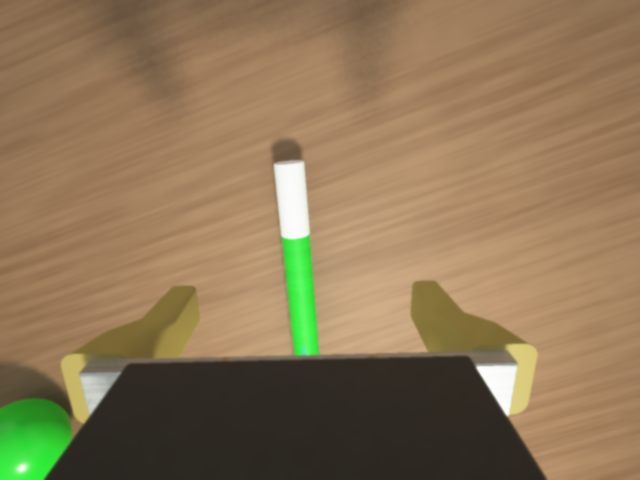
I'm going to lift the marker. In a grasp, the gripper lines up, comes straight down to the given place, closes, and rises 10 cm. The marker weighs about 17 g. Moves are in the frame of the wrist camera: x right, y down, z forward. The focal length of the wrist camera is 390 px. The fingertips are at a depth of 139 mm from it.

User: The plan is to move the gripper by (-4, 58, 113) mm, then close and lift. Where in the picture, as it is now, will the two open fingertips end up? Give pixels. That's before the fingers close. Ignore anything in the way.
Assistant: (246, 364) and (363, 362)

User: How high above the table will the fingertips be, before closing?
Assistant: 5 mm

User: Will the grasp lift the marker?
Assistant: Yes.
